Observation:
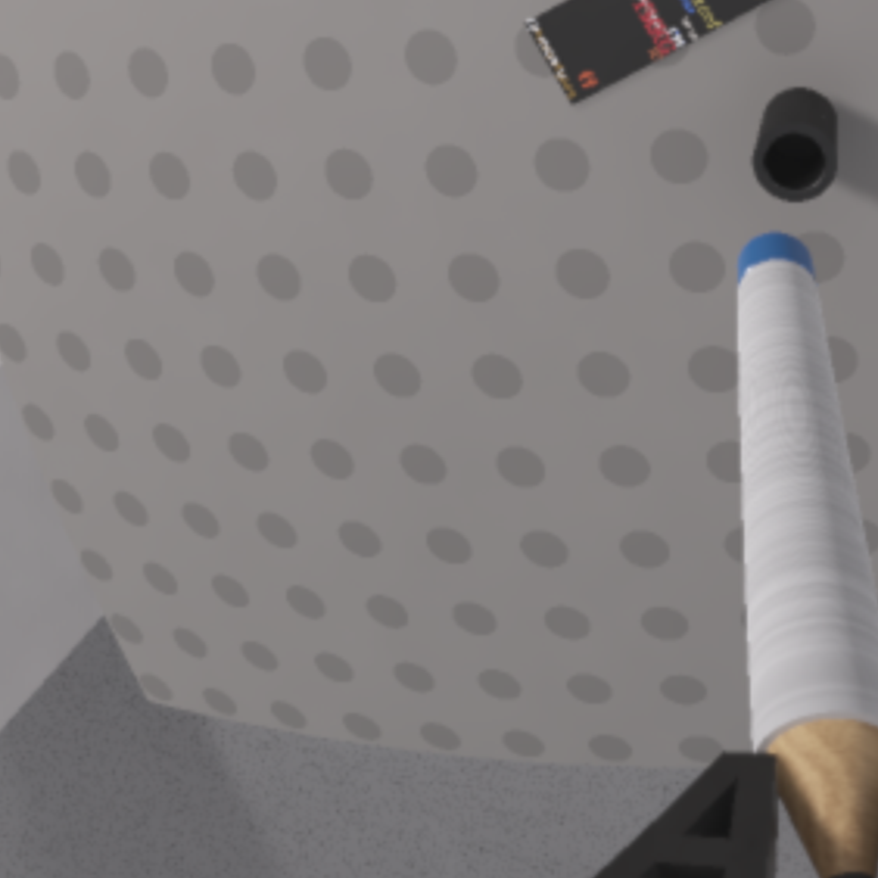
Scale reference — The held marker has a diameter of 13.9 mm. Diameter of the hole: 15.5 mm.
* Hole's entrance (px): (794, 162)

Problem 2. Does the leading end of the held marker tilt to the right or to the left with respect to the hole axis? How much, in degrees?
5° left

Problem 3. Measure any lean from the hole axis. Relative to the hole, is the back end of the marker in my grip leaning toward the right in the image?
Yes
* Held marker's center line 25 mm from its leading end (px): (780, 323)

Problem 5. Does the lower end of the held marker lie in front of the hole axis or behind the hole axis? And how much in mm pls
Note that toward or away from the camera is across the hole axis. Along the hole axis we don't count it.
8 mm in front
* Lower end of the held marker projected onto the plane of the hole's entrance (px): (793, 133)

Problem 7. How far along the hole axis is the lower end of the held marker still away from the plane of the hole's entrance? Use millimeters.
Hard to tell at this size: roughly 76 to 106 mm. A closer look would help.
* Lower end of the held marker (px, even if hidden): (774, 264)
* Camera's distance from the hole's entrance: 29.2 cm

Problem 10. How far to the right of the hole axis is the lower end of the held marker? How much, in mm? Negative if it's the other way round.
-1
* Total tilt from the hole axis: 5°
